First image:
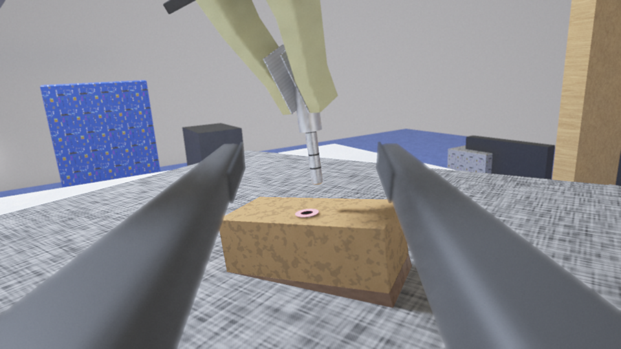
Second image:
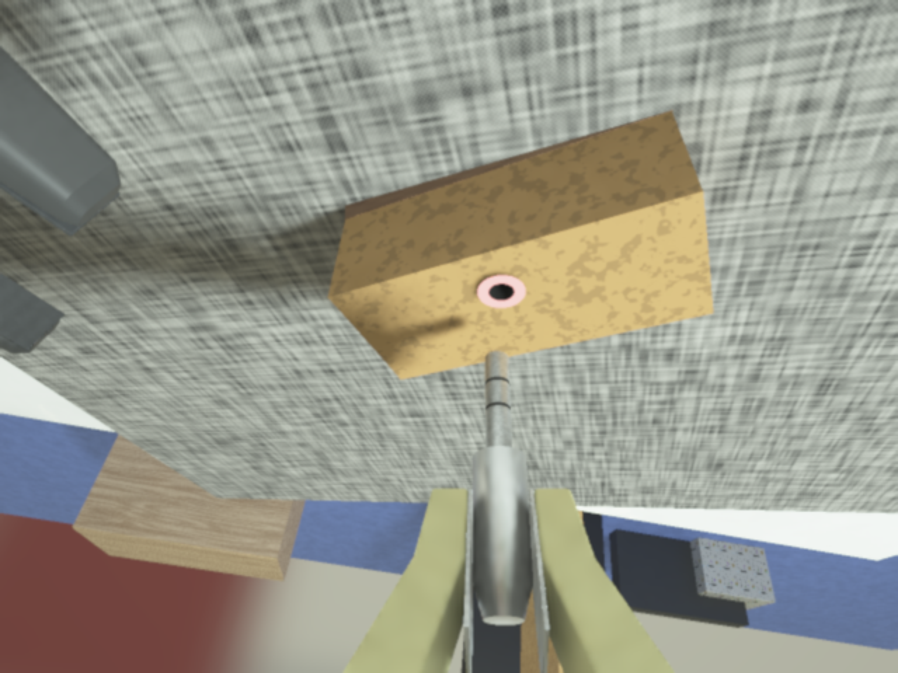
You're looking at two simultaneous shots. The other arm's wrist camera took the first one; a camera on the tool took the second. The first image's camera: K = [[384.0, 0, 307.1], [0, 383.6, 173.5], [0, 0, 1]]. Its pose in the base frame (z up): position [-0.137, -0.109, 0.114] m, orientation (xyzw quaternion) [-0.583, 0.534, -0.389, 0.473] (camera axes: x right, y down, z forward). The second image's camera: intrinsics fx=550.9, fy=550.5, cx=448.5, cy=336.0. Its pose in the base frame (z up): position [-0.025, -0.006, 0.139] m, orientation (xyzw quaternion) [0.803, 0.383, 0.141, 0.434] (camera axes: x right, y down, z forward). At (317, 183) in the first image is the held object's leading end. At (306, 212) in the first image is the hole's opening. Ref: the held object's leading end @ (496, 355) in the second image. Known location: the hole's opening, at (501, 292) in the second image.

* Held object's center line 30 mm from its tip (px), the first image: (310, 130)
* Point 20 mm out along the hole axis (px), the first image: (302, 177)
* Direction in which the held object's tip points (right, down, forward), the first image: [0.13, 0.97, 0.22]
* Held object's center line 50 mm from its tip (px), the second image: (501, 544)
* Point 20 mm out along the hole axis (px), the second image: (503, 351)
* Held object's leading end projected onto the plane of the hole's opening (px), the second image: (495, 314)
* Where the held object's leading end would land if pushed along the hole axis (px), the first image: (320, 208)
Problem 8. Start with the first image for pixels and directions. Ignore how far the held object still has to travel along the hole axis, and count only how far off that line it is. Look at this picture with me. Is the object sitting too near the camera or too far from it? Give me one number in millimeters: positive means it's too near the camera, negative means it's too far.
-5.3 mm
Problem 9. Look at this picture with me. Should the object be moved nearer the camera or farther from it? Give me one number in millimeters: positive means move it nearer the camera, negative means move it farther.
+5.3 mm
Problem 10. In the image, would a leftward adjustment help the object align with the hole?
Yes
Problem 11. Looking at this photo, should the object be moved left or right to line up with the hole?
It should be moved left.
